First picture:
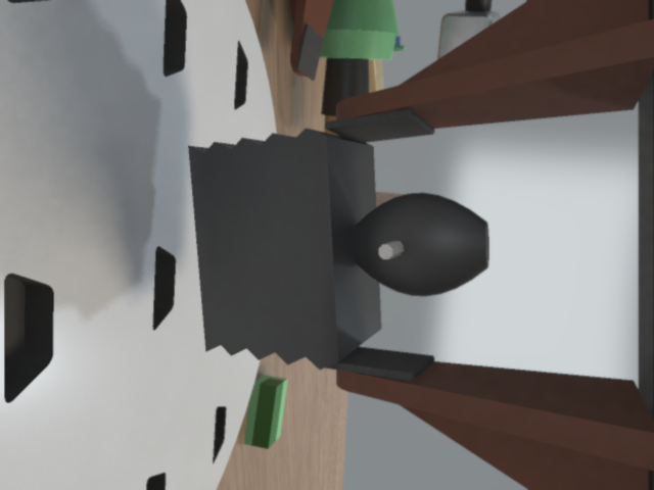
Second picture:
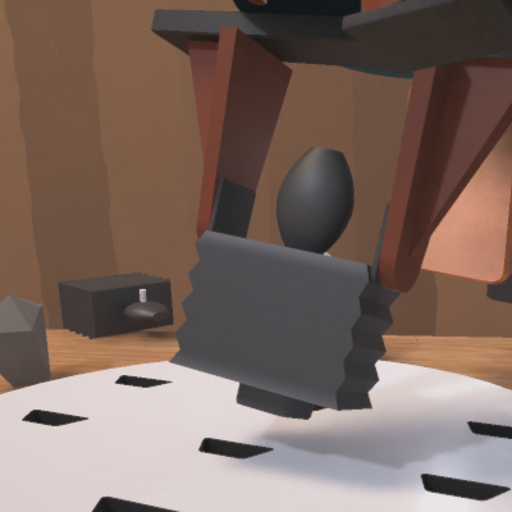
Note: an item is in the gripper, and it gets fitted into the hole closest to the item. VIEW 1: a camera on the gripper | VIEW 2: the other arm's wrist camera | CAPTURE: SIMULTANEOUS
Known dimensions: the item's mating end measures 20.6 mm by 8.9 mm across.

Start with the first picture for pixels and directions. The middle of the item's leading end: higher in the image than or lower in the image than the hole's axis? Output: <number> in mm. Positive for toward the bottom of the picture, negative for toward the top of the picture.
-11.6

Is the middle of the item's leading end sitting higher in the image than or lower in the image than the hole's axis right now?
Higher

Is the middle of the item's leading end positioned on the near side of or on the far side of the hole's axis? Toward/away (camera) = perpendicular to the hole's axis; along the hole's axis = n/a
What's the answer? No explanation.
Near side

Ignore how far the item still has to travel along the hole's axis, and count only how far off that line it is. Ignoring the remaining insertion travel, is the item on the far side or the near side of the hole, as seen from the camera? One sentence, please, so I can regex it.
It is on the near side.

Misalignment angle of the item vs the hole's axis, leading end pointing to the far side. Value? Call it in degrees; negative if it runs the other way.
+18

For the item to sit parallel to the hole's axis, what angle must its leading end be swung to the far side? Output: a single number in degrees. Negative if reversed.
-18

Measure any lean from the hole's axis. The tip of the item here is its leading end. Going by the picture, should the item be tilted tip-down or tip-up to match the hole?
tip-up

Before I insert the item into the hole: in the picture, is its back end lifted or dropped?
Lifted
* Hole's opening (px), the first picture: [164, 285]
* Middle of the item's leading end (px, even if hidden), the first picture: [214, 245]
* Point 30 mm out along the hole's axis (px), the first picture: [278, 301]
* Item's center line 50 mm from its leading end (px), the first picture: [412, 245]
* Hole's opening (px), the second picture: [230, 448]
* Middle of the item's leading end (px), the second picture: [266, 409]
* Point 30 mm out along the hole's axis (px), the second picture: [223, 334]
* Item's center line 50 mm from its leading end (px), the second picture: [313, 207]
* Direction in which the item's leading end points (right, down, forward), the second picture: [-0.23, 0.97, 0.08]
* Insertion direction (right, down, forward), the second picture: [0.01, 0.96, 0.29]
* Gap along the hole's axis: 12.4 mm
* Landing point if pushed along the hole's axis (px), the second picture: [268, 456]
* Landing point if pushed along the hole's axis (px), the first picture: [168, 239]

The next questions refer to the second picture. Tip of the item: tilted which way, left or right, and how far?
16° to the left

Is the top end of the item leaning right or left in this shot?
Right.
